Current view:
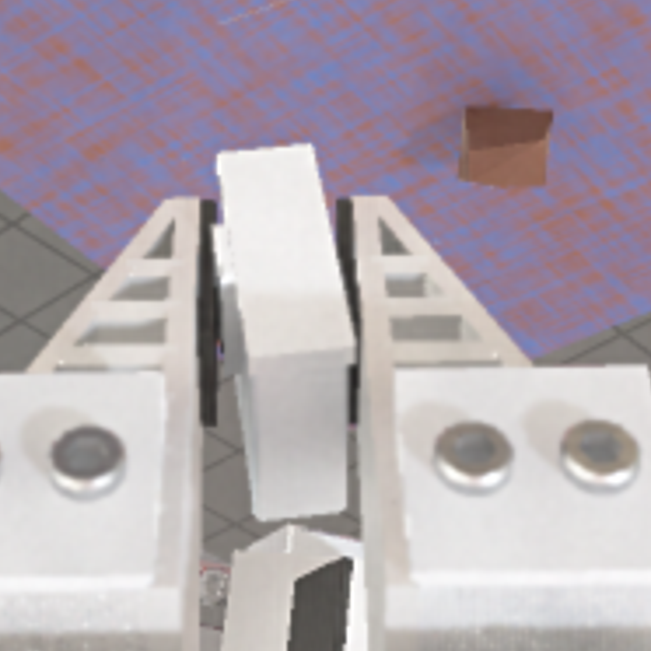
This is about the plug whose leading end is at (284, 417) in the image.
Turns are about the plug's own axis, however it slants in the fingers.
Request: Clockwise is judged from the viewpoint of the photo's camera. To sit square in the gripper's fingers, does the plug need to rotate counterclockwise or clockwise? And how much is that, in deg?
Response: 7° clockwise
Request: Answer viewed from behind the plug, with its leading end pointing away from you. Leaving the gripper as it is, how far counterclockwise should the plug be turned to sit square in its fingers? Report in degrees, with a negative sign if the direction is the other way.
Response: -7
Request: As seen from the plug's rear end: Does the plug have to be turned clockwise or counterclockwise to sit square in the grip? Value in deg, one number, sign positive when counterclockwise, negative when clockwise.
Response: -7
